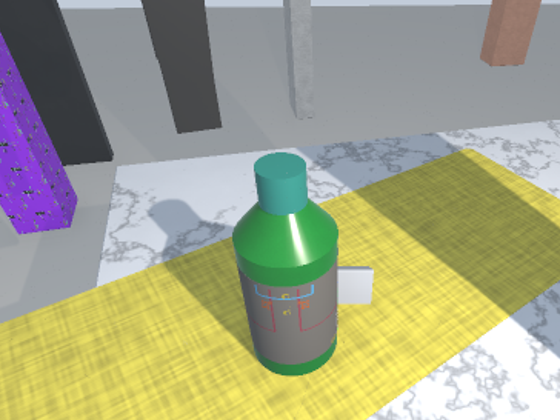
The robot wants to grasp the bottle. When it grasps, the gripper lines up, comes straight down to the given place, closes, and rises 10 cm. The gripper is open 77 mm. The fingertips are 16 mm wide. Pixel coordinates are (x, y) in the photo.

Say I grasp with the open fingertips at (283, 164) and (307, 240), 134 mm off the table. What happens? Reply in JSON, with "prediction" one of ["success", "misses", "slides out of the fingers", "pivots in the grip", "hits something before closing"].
{"prediction": "success"}
